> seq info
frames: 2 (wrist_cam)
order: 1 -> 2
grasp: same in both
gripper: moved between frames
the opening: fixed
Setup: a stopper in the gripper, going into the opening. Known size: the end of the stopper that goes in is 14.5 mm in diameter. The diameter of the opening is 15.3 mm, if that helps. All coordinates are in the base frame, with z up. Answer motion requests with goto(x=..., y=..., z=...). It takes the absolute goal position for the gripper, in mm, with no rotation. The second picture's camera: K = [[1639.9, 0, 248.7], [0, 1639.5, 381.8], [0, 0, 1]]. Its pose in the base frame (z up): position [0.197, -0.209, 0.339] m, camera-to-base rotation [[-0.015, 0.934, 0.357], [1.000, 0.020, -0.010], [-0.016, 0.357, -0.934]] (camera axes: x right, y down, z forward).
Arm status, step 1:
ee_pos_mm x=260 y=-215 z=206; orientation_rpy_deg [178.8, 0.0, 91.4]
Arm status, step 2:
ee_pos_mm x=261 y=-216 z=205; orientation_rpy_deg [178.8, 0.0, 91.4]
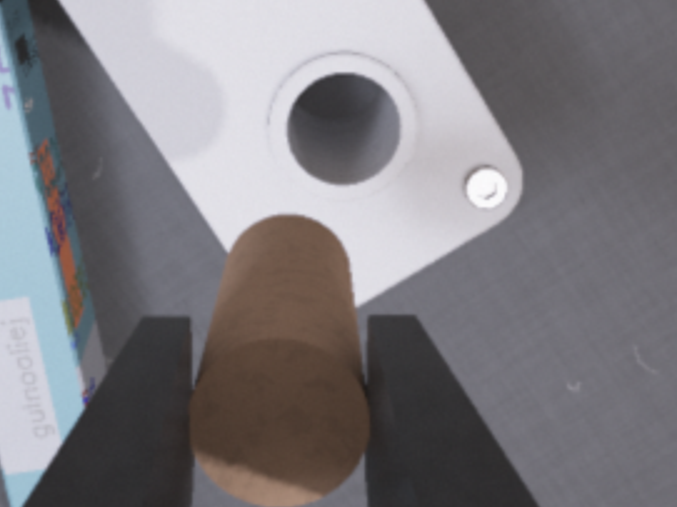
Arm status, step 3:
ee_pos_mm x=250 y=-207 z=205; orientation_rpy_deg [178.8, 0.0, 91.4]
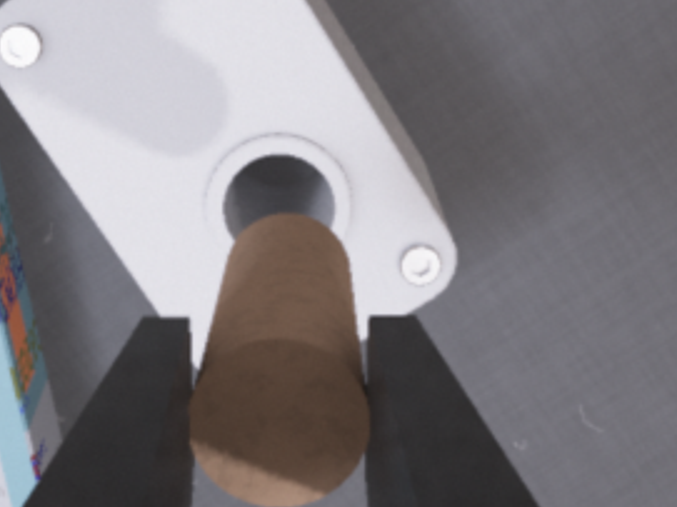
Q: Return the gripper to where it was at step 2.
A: goto(x=261, y=-216, z=205)

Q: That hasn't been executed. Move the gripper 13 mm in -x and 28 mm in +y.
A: goto(x=237, y=-179, z=205)
